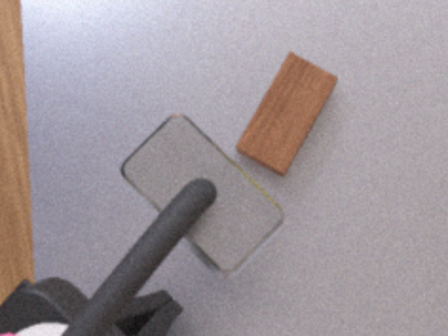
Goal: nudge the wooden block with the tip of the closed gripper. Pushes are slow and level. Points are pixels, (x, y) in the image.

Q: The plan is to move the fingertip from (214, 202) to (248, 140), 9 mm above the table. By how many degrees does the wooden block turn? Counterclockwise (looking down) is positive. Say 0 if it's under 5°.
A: -15

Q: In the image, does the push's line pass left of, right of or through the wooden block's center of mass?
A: Left of it

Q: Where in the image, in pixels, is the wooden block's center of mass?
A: (286, 114)

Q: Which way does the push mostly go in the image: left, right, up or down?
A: up
